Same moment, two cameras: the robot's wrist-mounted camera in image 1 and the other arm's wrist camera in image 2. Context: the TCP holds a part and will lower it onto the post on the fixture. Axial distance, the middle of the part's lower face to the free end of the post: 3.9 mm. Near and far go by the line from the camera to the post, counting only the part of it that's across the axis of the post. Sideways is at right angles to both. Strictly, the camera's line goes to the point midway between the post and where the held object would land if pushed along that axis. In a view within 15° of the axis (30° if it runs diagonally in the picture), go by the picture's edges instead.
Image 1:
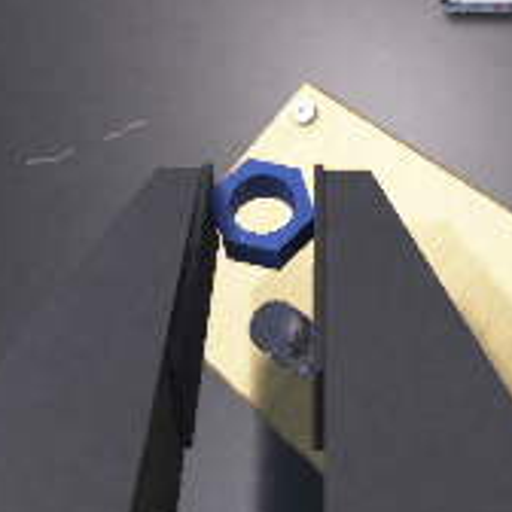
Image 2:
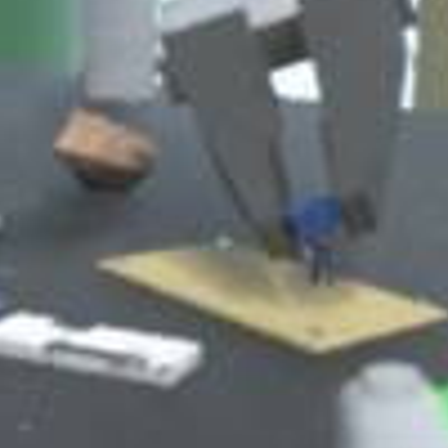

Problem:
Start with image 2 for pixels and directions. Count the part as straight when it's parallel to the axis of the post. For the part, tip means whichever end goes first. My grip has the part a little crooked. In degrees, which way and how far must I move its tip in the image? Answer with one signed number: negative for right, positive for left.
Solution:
21°
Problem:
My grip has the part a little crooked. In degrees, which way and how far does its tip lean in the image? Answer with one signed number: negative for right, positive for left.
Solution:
-21°
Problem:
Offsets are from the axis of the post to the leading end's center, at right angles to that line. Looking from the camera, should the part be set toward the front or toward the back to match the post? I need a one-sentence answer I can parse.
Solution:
It should be set toward the back.
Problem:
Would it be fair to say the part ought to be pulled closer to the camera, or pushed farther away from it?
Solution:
pushed
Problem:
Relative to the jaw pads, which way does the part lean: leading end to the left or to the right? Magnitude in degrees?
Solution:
Unclear from this view: probably between 27° left and 13° right. A closer look or another angle would help.
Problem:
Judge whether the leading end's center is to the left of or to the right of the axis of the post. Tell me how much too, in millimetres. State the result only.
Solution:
1 mm left
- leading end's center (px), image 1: x=265, y=225
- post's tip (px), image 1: x=272, y=325
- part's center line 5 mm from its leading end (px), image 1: x=263, y=209
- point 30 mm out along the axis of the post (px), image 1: x=162, y=244
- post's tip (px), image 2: x=320, y=233
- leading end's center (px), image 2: x=318, y=229
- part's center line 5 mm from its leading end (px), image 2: x=312, y=211
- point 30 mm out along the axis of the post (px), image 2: x=326, y=123
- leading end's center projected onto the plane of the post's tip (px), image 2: x=317, y=244
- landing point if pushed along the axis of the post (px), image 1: x=276, y=236
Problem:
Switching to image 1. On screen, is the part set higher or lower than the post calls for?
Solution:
higher
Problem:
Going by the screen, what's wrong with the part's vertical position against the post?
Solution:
It's high
